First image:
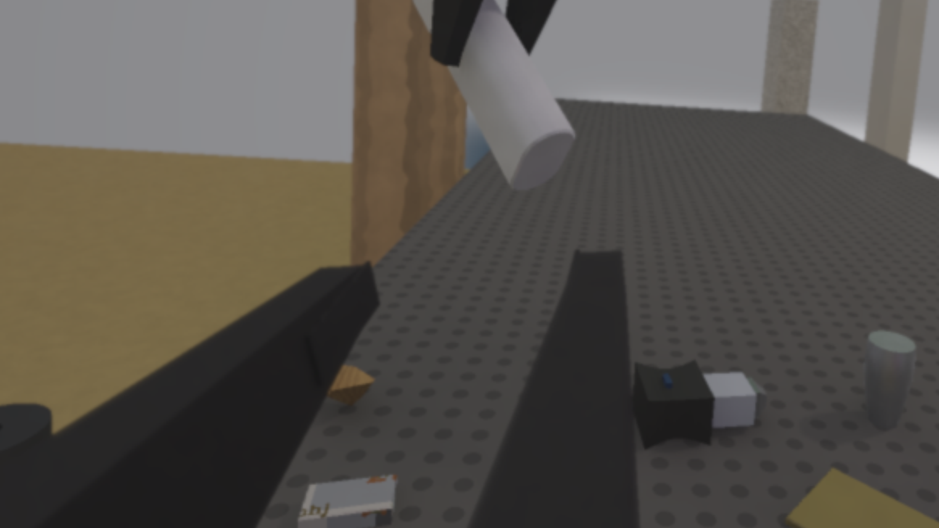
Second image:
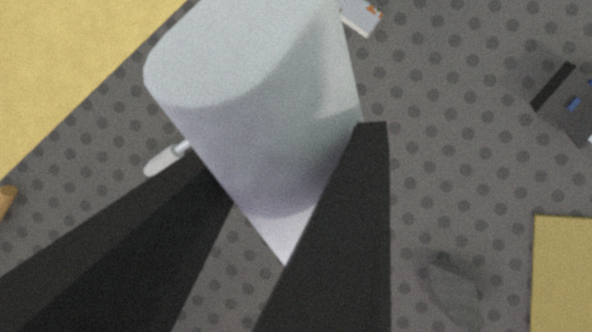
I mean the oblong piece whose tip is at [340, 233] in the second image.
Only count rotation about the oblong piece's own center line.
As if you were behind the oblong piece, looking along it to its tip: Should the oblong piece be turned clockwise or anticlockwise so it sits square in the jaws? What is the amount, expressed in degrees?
19° anticlockwise
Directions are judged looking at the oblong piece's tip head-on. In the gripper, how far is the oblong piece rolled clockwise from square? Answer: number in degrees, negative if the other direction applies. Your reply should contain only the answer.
-19
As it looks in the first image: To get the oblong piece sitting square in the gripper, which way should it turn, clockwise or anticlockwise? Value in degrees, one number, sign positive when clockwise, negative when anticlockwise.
+19
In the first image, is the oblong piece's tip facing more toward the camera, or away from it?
Toward
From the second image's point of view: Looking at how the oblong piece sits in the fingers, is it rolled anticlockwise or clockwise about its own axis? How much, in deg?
19° clockwise
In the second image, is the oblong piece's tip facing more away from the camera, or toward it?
Away
